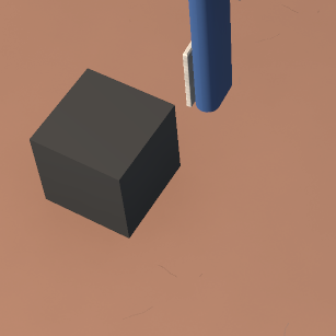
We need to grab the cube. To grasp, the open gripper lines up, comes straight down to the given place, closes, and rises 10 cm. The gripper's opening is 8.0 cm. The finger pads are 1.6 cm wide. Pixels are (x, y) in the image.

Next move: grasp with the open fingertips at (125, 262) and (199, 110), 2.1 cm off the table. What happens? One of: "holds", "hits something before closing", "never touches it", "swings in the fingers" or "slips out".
slips out
